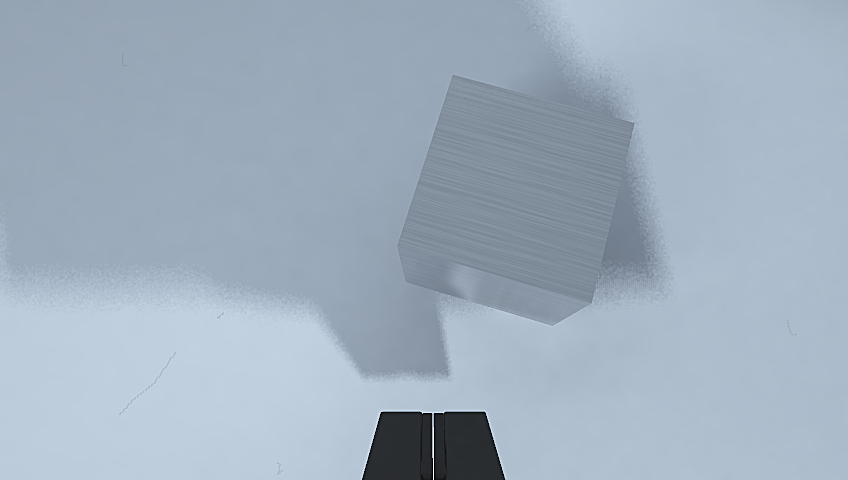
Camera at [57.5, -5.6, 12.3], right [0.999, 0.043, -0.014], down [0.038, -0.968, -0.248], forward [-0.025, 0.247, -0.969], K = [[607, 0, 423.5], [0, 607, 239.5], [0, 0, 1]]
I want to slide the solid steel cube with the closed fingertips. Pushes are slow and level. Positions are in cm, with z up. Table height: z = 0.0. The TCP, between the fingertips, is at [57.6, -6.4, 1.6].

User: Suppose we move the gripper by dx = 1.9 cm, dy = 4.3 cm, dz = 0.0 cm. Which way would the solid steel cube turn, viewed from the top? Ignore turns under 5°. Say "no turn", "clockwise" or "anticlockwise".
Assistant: anticlockwise

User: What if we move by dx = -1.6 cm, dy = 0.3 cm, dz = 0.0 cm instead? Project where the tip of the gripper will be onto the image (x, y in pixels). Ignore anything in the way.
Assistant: [338, 420]

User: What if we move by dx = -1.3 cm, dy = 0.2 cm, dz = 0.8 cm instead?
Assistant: [352, 428]
